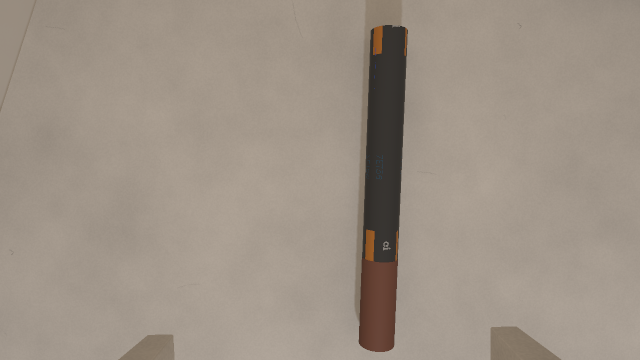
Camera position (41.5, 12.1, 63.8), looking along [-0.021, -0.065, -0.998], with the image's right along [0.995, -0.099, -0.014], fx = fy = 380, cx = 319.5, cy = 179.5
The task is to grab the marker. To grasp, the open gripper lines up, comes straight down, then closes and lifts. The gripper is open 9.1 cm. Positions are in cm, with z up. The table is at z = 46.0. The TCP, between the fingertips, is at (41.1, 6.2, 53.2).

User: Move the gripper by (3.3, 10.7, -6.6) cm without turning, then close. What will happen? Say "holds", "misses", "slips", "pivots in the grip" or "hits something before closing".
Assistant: holds
